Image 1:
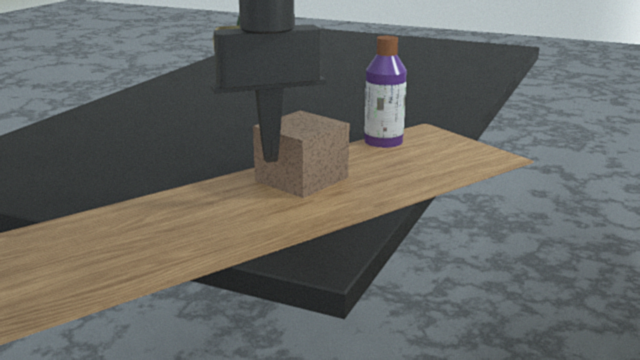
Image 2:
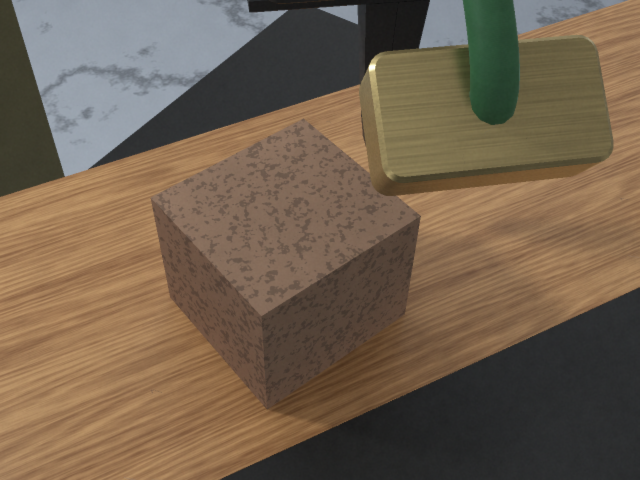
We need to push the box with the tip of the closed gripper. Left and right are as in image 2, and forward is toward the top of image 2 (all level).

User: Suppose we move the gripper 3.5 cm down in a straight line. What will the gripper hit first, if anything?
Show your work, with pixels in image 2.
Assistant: Path of the gripper's tip: (378, 142) to (373, 192)
Height above the table: 5.1 cm to 1.6 cm
Nothing is in the way.
Answer: Nothing
